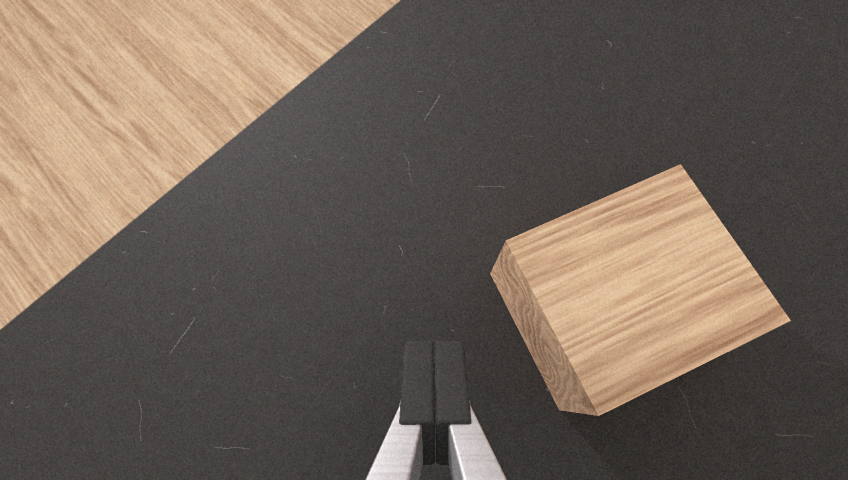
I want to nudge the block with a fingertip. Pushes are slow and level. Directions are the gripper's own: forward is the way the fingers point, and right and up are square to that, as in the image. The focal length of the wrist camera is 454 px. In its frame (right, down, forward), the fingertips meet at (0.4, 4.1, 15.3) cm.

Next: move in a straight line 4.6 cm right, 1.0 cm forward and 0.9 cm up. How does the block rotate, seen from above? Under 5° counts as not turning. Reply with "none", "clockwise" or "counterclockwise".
none
